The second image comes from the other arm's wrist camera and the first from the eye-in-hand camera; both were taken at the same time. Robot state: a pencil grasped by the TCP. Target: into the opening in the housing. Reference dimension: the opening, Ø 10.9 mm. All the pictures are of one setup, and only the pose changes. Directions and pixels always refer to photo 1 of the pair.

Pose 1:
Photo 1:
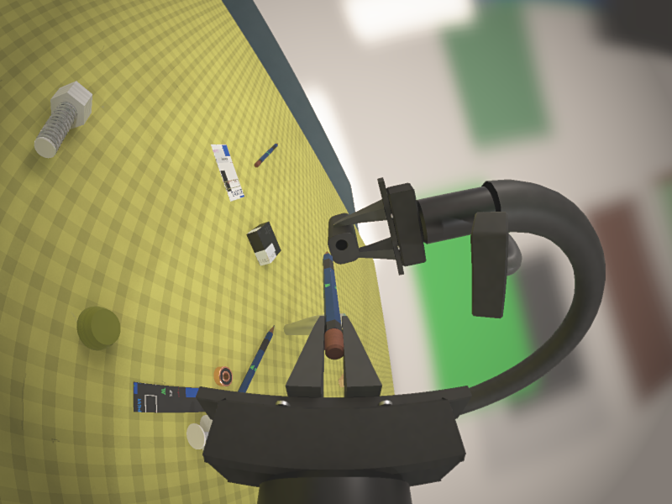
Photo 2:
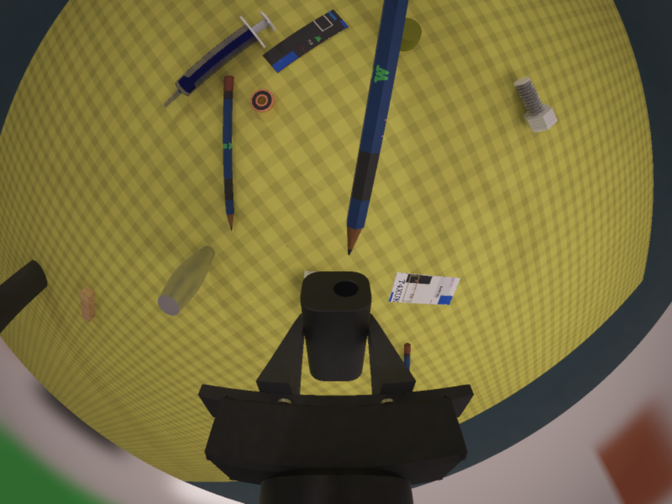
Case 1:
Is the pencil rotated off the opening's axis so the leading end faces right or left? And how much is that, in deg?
left, 3 degrees
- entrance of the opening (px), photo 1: [341, 245]
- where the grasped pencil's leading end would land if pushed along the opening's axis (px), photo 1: [327, 247]
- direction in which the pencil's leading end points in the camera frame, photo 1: [-0.06, -0.31, 0.95]

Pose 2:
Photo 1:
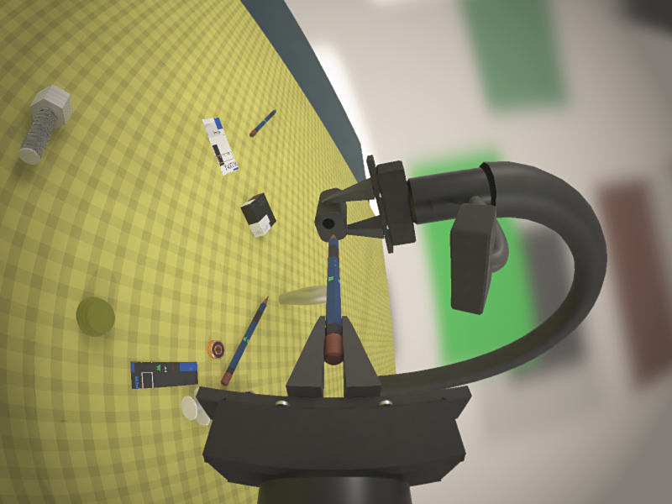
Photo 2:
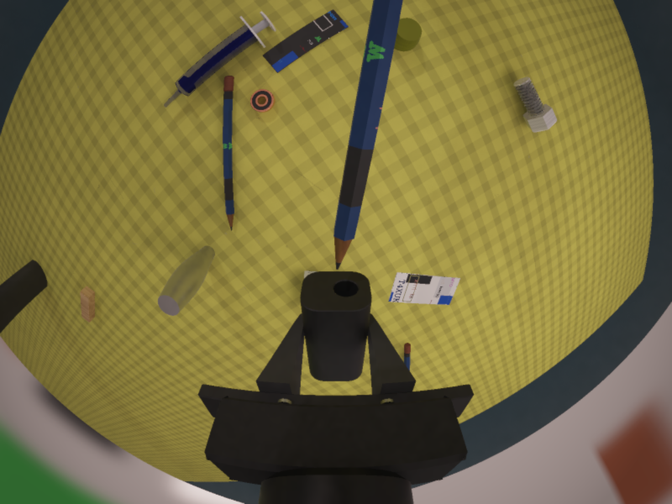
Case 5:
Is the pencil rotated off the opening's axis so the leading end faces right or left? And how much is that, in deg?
left, 1 degree
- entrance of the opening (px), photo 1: [328, 224]
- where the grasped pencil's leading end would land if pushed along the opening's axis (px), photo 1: [333, 226]
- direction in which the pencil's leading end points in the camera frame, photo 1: [-0.01, -0.44, 0.90]

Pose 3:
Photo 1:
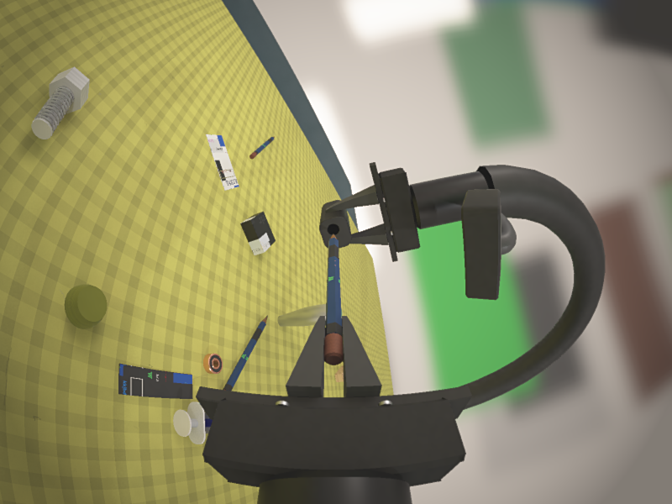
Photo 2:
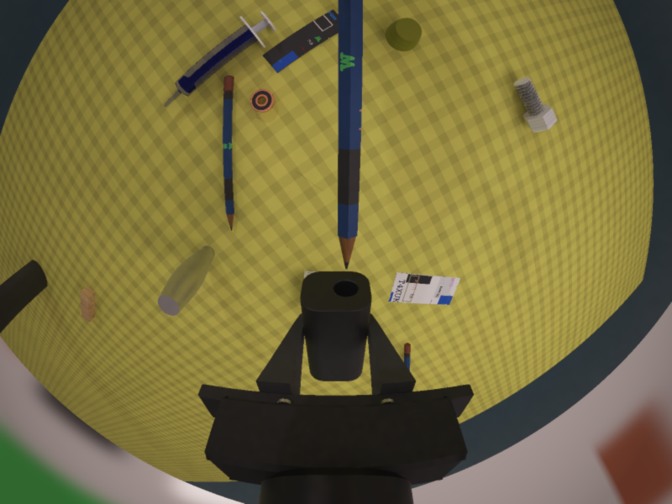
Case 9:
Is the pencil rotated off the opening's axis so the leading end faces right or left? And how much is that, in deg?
0 degrees
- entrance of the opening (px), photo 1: [333, 229]
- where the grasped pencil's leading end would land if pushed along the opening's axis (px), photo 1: [333, 229]
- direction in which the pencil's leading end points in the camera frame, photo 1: [-0.01, -0.44, 0.90]

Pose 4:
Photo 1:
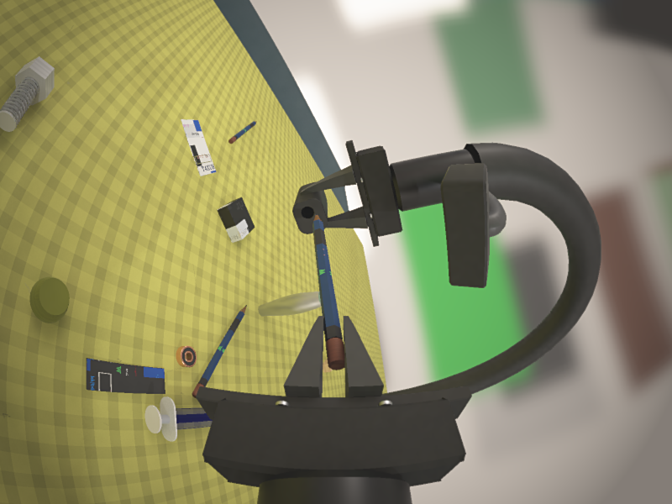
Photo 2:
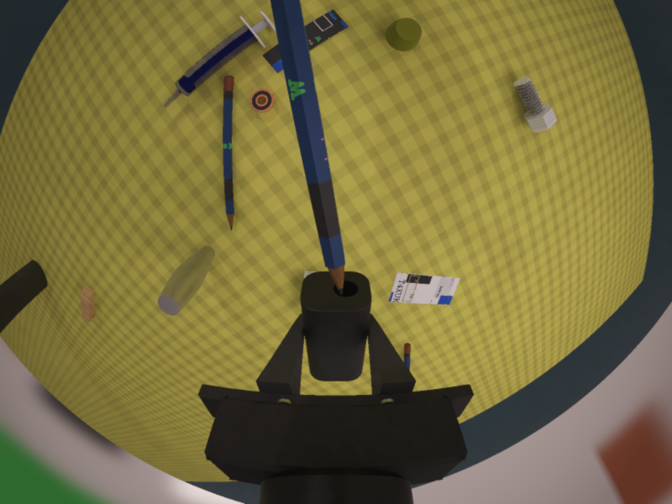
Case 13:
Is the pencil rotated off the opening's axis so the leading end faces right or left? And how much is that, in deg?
left, 6 degrees
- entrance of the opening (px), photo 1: [307, 212]
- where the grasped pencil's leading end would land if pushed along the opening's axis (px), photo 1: [316, 212]
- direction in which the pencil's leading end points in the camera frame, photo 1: [-0.12, -0.59, 0.80]
